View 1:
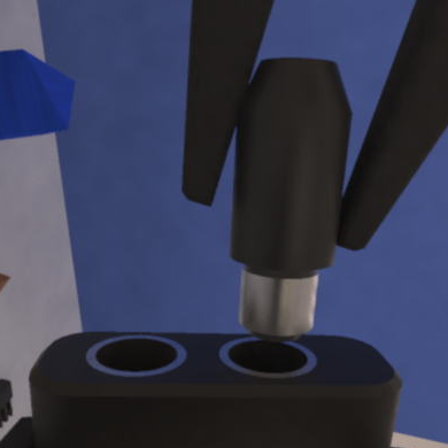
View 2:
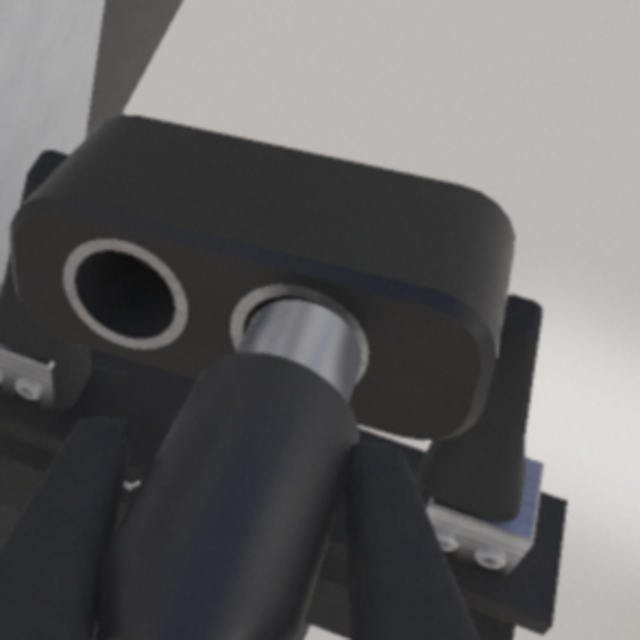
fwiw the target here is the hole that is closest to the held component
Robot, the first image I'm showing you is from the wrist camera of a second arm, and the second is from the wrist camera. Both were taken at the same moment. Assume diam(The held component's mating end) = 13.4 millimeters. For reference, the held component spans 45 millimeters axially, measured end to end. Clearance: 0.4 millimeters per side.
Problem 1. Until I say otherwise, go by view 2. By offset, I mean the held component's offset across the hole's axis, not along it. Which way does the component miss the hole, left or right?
right
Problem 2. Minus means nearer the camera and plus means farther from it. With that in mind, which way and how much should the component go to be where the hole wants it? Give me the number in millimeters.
+4.2 mm
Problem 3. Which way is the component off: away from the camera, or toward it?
toward
